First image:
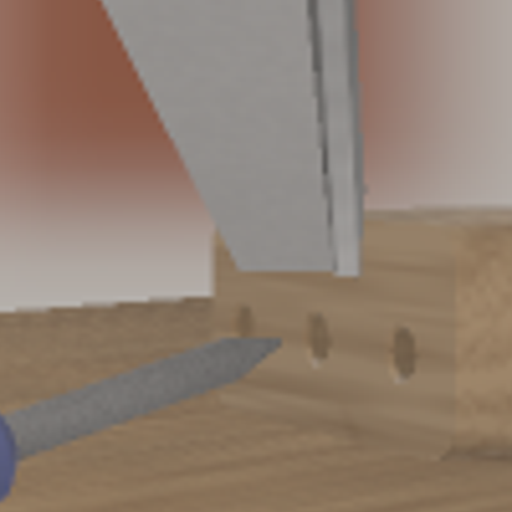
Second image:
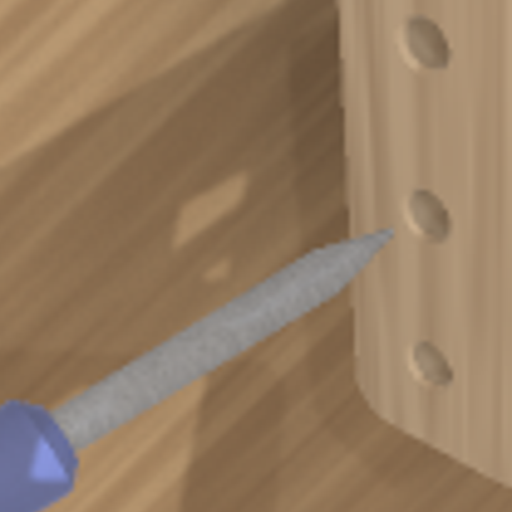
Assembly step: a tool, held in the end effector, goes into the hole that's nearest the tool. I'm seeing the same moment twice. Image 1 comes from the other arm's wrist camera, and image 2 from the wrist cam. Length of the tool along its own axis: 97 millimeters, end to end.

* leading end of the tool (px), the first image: [280, 341]
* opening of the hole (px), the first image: [316, 339]
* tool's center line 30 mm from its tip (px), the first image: [50, 423]
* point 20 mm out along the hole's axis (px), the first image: [144, 348]
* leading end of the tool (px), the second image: [392, 230]
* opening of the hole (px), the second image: [426, 216]
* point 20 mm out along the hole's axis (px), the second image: [260, 316]
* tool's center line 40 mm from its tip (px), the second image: [24, 456]
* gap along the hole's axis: 4.0 mm
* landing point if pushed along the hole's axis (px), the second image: [425, 211]
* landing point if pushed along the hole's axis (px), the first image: [313, 339]
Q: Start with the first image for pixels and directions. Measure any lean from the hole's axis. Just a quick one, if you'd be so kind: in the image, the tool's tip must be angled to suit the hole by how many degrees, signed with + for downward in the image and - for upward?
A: +13°
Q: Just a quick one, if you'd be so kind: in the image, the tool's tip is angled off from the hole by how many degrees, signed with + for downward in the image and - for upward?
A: -13°
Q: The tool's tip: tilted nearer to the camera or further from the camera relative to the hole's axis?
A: further
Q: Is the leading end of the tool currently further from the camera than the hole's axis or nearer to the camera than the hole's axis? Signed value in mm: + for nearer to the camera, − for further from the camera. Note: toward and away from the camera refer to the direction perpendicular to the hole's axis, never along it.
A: -0.6
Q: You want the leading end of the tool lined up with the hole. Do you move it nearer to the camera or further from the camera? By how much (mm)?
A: nearer, 0.6 mm
